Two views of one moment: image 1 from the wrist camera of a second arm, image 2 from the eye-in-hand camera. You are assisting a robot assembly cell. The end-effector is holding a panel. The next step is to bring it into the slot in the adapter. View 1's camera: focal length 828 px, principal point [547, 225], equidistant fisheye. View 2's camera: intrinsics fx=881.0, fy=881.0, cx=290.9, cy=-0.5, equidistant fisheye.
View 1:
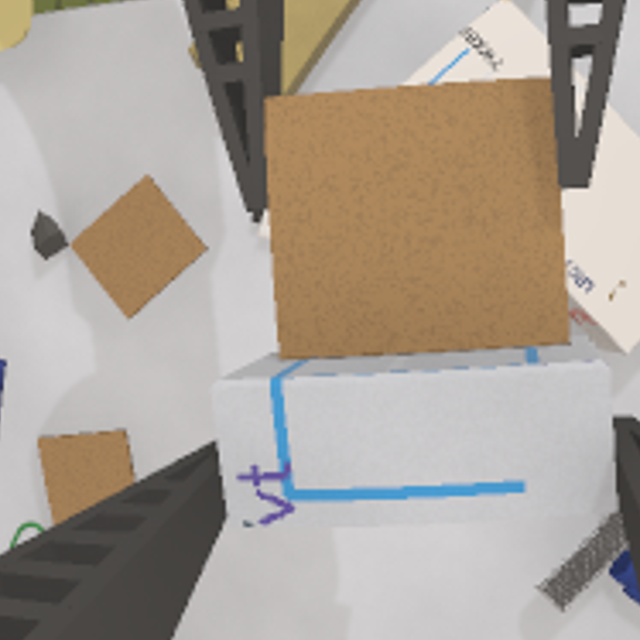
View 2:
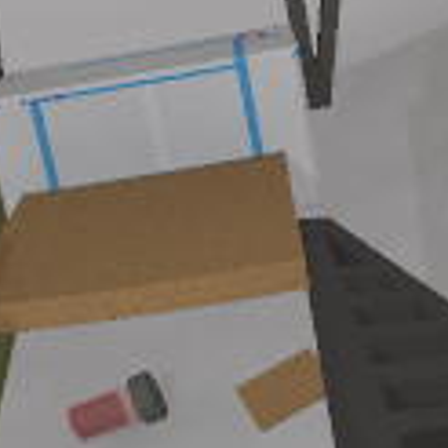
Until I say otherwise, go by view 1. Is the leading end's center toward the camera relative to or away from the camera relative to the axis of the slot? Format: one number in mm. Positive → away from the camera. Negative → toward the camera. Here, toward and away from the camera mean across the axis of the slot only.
0.2

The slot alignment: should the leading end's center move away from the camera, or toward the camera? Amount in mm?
Toward, 0.2 mm

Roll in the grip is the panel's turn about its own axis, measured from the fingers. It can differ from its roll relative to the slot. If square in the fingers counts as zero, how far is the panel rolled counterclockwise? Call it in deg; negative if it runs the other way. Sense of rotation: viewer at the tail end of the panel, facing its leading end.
7

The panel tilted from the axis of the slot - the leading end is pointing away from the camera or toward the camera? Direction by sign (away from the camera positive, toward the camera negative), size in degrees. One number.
0
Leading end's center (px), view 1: [423, 351]
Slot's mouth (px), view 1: [423, 352]
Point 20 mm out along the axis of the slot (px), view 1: [415, 235]
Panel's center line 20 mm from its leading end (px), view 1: [415, 234]
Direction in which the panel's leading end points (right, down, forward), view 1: [0.06, 1.00, -0.01]
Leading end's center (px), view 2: [152, 187]
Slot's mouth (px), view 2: [152, 186]
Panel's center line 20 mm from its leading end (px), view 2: [143, 230]
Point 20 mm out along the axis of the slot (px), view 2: [143, 229]
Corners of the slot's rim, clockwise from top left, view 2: [20, 194], [284, 150], [289, 175], [26, 218]
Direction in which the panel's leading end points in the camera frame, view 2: [-0.07, -0.15, 0.99]
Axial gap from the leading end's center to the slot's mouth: 0.2 mm
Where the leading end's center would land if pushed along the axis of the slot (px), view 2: [152, 187]
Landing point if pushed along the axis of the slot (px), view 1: [423, 352]
